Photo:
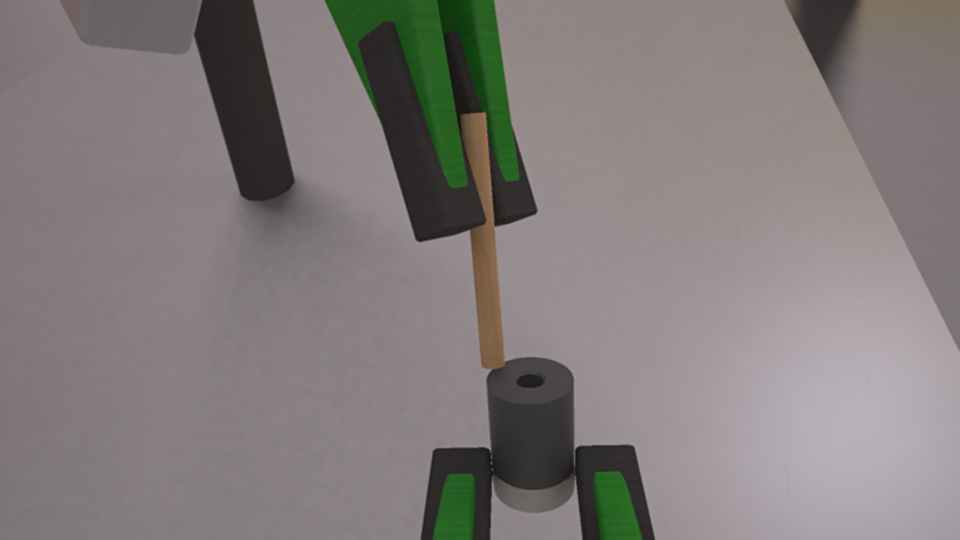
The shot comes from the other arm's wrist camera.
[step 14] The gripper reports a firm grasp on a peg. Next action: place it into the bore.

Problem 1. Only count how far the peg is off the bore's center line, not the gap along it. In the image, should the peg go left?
No
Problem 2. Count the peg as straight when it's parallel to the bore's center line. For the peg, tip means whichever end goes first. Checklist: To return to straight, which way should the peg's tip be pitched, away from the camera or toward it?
The tip should be pitched 9.6° away from the camera.
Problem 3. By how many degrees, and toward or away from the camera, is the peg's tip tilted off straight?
9.6 degrees, toward the camera.
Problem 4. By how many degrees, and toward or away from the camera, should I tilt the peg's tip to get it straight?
9.6 degrees, away from the camera.
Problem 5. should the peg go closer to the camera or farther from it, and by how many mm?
closer to the camera, 4 mm
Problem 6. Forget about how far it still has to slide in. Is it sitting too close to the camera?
No
